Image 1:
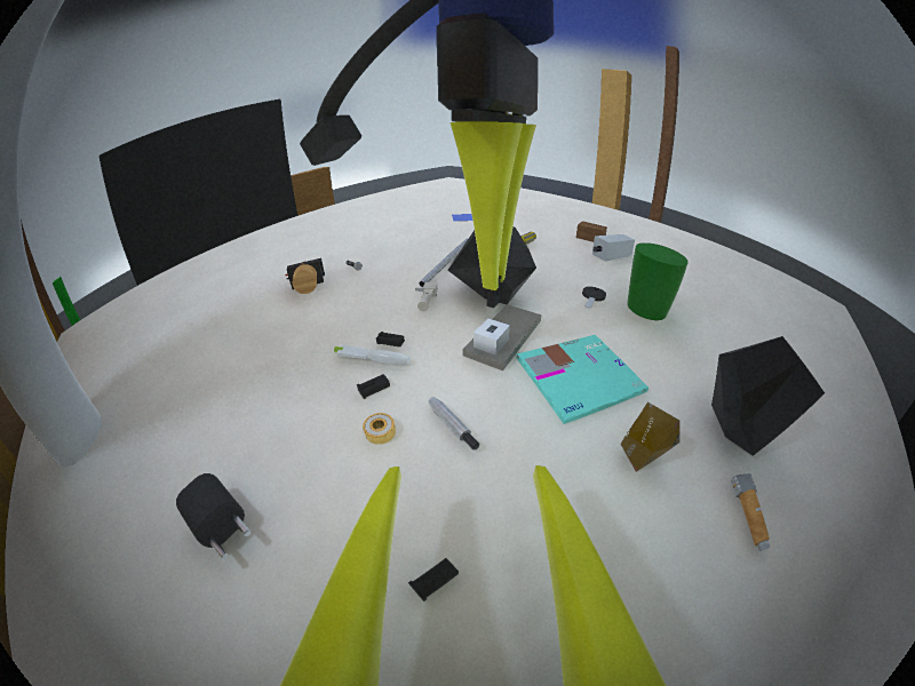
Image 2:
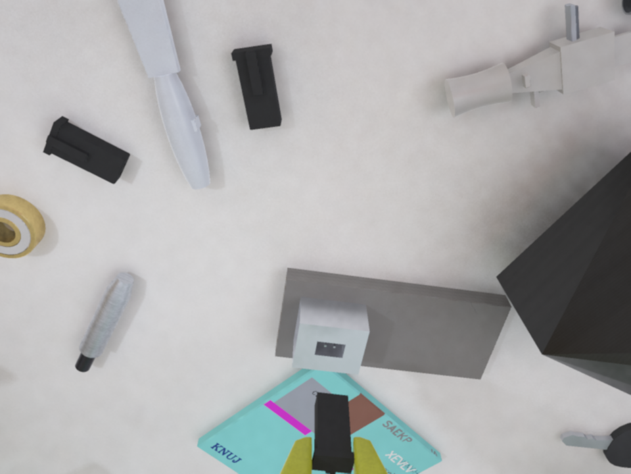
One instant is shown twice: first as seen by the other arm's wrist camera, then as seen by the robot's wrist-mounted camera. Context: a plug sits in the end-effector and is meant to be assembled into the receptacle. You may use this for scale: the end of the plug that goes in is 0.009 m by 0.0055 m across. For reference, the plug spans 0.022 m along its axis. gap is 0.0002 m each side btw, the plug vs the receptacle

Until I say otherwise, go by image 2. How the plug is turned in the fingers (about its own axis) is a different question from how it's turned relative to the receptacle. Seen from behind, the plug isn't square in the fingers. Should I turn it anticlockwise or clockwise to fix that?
anticlockwise
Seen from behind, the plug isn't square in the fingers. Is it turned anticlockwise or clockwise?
clockwise
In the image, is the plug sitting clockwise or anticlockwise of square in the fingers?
clockwise
